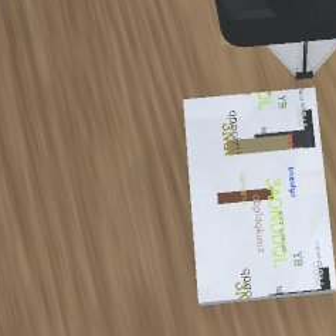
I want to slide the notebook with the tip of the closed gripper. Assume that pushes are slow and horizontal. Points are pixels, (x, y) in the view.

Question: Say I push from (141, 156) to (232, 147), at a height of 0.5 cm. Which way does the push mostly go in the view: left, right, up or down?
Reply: right

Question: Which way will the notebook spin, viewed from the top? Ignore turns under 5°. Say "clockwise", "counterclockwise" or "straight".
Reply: clockwise
